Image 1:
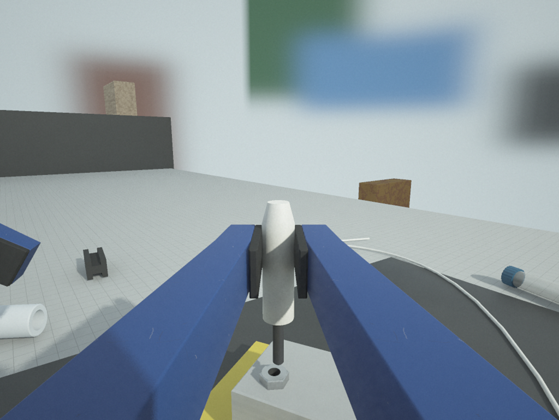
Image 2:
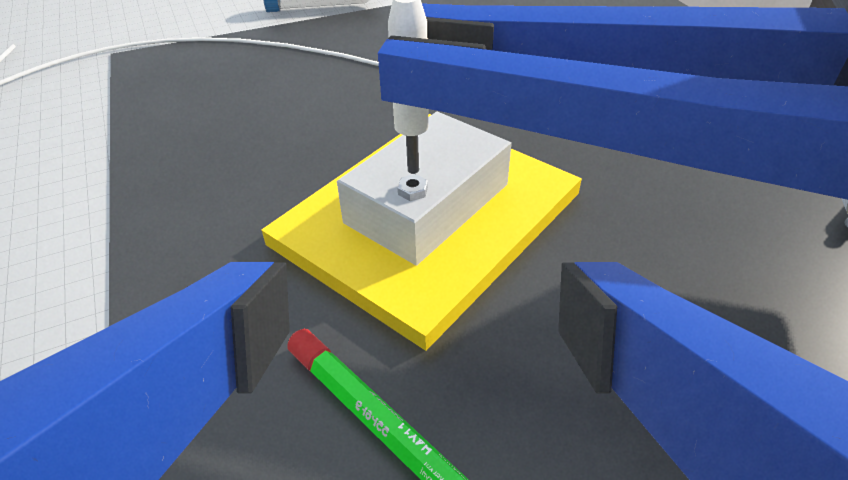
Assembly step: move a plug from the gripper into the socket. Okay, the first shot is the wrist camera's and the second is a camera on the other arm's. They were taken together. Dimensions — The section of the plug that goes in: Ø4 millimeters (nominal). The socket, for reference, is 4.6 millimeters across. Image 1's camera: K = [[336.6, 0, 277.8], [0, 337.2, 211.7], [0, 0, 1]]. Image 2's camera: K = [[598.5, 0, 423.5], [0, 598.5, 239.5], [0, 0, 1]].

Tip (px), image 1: (278, 362)
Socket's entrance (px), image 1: (274, 371)
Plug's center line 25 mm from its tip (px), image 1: (278, 298)
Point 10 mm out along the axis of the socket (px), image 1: (274, 347)
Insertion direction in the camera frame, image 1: [0.00, 0.98, 0.21]
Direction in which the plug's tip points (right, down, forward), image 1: [0.00, 0.98, 0.21]
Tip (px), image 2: (413, 171)
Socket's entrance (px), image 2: (412, 183)
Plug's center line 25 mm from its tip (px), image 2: (410, 106)
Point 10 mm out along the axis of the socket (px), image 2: (411, 159)
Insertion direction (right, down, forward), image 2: [0.02, 0.72, 0.69]
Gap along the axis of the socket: 4 mm
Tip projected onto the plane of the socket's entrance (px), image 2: (413, 180)
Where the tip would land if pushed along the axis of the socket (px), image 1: (278, 372)
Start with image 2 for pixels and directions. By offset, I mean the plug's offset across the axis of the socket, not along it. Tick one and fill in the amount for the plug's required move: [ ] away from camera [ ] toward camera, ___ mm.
Toward camera, 1 mm
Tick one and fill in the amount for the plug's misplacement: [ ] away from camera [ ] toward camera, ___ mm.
Away from camera, 1 mm
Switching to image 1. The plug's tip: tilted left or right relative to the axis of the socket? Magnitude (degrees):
0.0 degrees
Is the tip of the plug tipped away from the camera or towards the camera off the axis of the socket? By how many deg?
0.0 degrees
